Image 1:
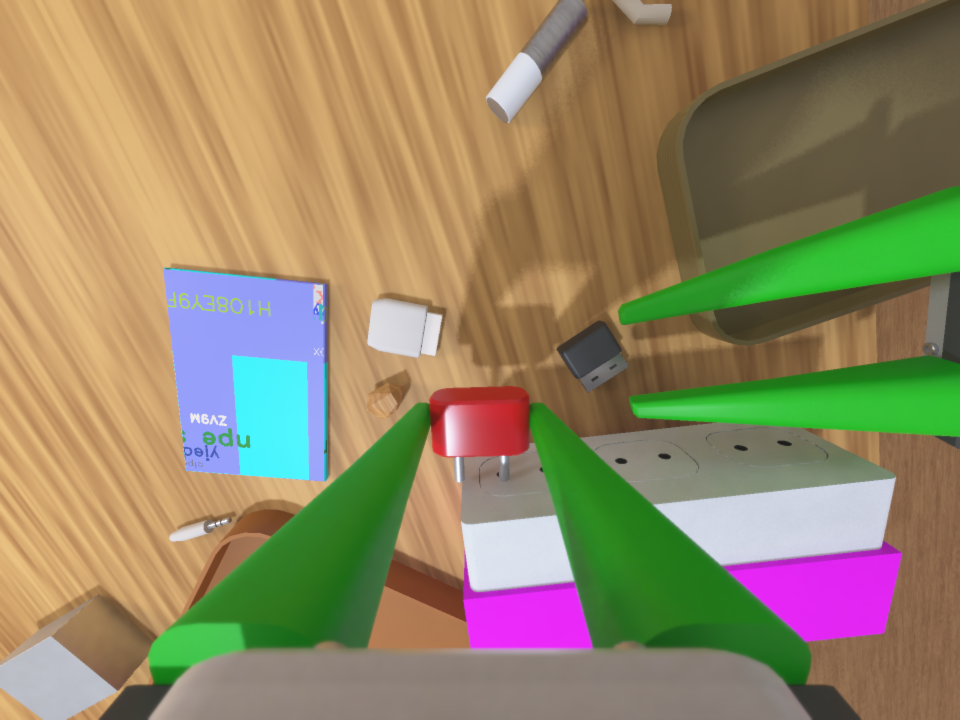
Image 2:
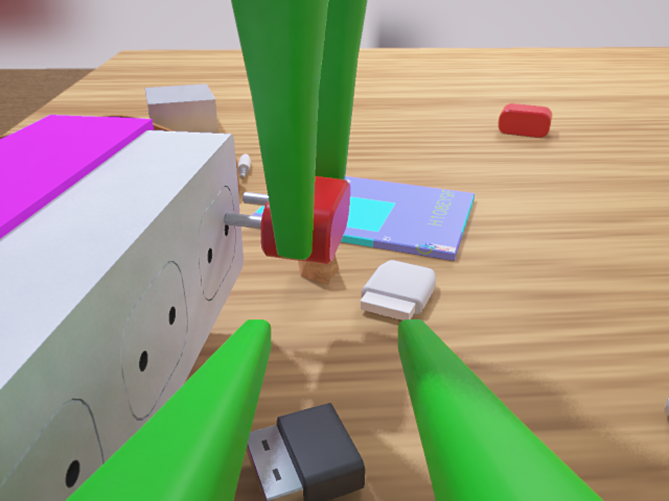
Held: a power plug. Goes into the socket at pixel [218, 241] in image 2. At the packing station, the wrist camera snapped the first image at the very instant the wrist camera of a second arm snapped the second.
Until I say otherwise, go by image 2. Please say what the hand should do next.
Tilt the power plug's tail end 4 deg up in the image and 3 deg away from the camera, pivoting on its leading end. Shift the power plug 12 mm down in the image and 14 mm towards the camera. Then push it straight in.
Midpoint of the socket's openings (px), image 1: (523, 471)
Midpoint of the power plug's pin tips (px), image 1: (482, 479)
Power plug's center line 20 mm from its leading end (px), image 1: (480, 436)
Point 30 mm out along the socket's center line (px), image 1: (518, 408)
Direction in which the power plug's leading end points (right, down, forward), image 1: [0.03, 0.98, 0.22]
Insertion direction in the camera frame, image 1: [0.11, 0.96, 0.25]
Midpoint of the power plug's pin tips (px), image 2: (235, 207)
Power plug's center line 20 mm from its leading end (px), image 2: (289, 214)
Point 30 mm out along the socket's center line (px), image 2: (307, 247)
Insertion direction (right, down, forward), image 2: [-0.99, -0.06, 0.10]
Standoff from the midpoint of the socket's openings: 1 mm
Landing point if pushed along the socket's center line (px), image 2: (232, 207)
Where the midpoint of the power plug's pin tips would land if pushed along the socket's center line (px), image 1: (482, 482)
